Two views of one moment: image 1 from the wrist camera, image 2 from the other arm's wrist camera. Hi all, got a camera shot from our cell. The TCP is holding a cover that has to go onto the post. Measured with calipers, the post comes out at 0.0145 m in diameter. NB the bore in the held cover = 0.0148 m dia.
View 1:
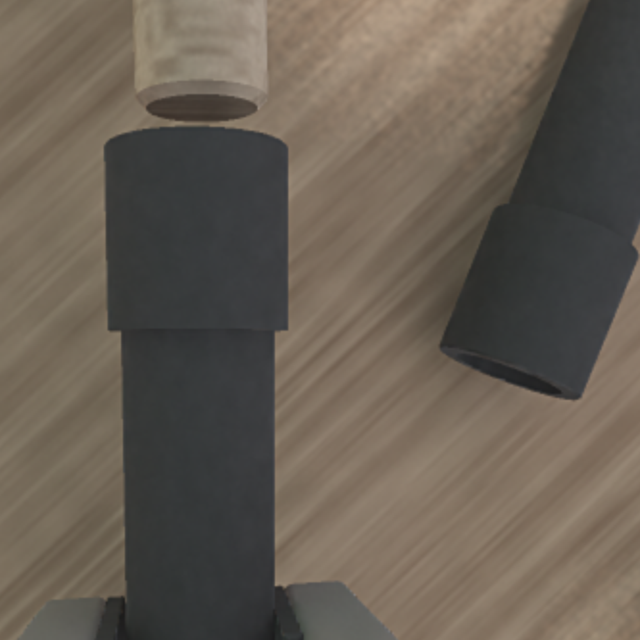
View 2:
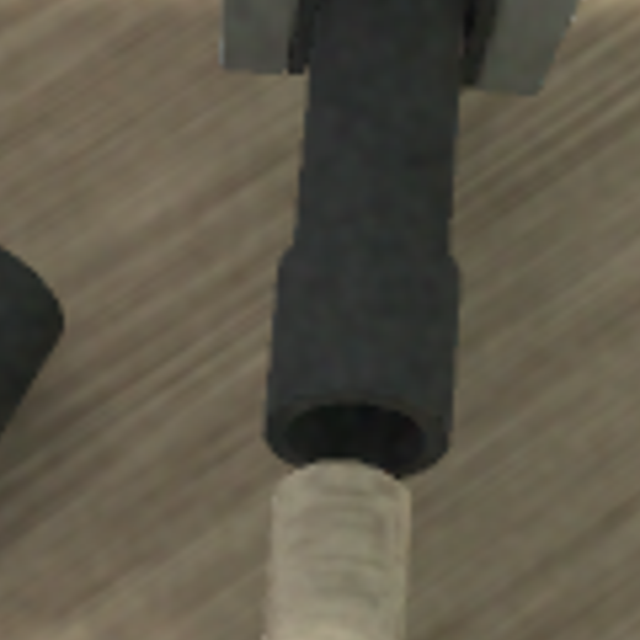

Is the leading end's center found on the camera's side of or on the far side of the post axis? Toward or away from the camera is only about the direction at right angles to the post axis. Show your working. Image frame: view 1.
View 1: leading end at (196, 146), post at (202, 108)
View 2: leading end at (356, 439), post at (343, 489)
Let g be the gap along the axis, d the offset away from view 1's camera, and s the offset to the right in view 1
s ≈ -0.7 mm
In view 1 it looks 3.8 mm out along the axis: 0.97 g + 0.24 d = 3.8
In view 2 it looks 5.2 mm out along the axis: 0.89 g - 0.46 d + 0.06 s = 5.2
Solving: g = 4.6 mm, d = -2.6 mm
Final answer: camera's side

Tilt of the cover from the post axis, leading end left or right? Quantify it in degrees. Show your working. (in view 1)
Leading end at (196, 146)
50 mm back along its center line: (200, 601)
If it were straight, that would be at (205, 601)
The difference has a component of 4.9 px left
At about 8.86 px/mm, that's 4.9 / 8.86 = 0.6 mm
Its rear end leans asin(0.6 / 50) = 1° that way, so its leading end points right
Final answer: 1° right
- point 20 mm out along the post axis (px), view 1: (205, 293)
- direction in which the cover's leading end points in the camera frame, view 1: [0.00, -0.99, -0.11]
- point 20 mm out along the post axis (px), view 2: (354, 322)
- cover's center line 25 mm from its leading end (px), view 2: (372, 233)
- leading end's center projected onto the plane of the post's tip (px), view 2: (353, 478)
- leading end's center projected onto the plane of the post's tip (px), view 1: (195, 102)

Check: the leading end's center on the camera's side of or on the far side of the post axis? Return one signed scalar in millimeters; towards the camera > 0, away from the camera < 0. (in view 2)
2.5
